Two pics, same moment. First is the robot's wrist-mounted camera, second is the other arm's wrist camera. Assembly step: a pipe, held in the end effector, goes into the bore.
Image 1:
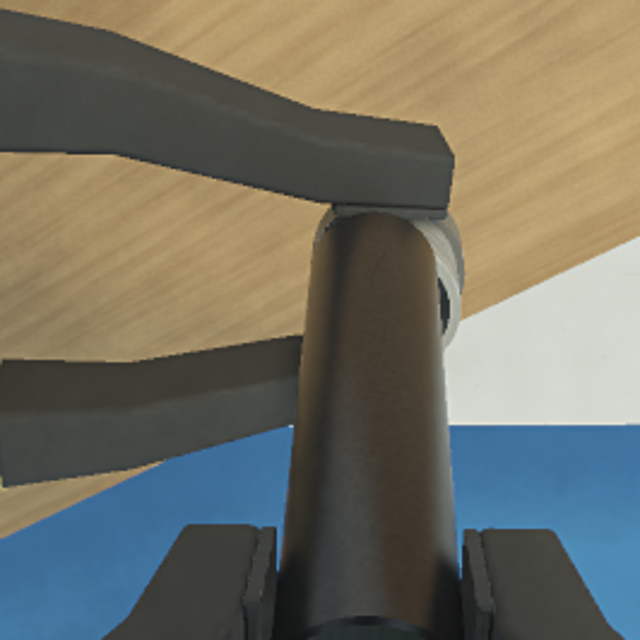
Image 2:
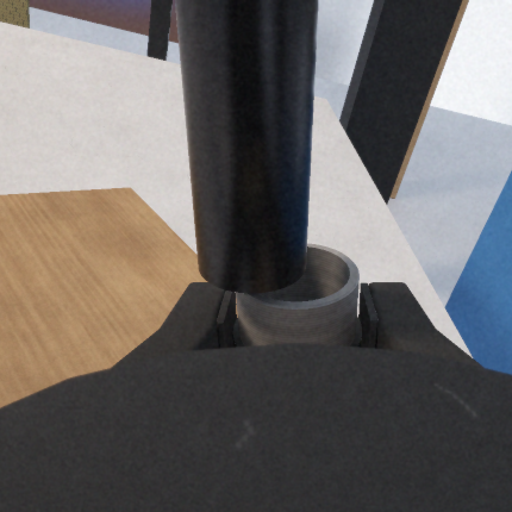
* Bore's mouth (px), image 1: (387, 311)
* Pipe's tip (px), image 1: (373, 272)
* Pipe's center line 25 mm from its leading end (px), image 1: (372, 348)
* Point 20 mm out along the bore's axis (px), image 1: (388, 367)
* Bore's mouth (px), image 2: (296, 271)
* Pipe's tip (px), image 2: (252, 263)
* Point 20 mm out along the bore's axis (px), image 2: (295, 180)
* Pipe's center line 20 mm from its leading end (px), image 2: (250, 167)
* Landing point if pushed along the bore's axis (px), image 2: (253, 280)
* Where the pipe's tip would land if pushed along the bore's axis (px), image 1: (374, 263)
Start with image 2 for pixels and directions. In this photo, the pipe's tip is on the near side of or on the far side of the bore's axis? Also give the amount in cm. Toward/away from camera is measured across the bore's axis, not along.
0.29 cm to the near side
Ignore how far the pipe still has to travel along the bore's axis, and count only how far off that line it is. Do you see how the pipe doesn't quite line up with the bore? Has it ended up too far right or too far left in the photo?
It's ended up too far left.
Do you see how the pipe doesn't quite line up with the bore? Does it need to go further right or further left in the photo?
It needs to go further right.
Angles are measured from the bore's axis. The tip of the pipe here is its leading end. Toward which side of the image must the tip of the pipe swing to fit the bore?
Right
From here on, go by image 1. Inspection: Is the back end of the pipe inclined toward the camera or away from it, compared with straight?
The back end is inclined 2° away from the camera.
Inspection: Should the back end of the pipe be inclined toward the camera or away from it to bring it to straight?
The back end should be inclined 2° toward the camera.
